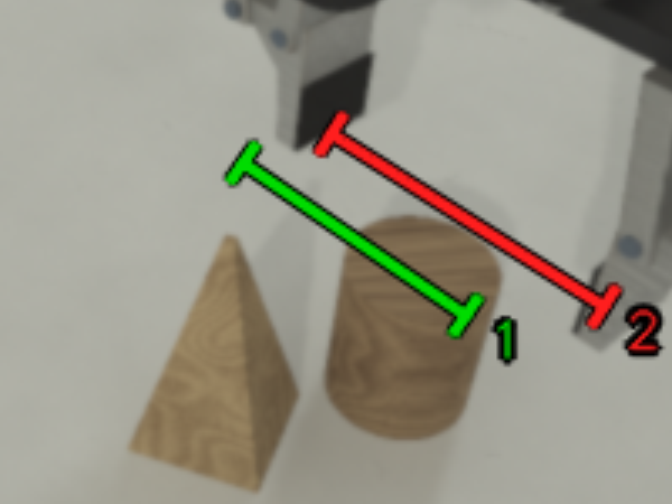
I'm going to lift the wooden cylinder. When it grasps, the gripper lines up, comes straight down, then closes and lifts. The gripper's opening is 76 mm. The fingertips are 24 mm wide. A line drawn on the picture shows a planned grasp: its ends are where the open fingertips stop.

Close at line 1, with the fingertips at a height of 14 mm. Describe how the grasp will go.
A finger hits the wooden cylinder on the way in.
